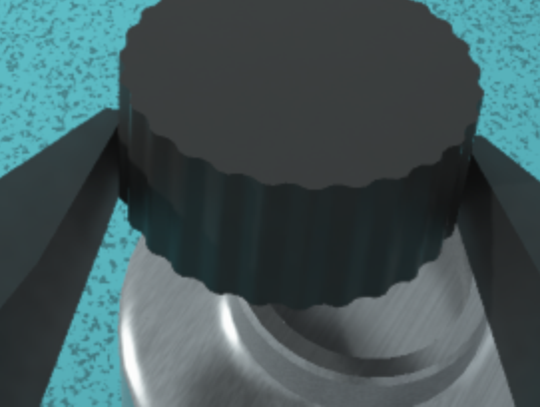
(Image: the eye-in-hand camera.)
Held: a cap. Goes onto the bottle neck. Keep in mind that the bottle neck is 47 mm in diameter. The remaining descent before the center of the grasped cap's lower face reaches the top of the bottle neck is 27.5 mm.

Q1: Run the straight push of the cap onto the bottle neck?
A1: No. Tilt the cap's top 9° towards the camera, pivoting on its lower end. Shift the cap 14 mm right and 7 mm away from the camera. Then push it straight on.
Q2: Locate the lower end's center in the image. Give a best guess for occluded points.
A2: [289, 174]
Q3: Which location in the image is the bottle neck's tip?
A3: [363, 257]
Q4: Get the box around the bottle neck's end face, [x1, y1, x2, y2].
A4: [236, 156, 491, 377]
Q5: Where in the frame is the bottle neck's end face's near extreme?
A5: [350, 375]
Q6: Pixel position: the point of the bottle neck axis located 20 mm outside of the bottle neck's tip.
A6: [377, 185]
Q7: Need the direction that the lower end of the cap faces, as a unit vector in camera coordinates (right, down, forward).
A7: [-0.09, 0.86, 0.49]
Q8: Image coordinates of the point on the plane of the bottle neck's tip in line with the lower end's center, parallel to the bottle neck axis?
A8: [278, 275]
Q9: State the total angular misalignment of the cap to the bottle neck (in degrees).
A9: 9
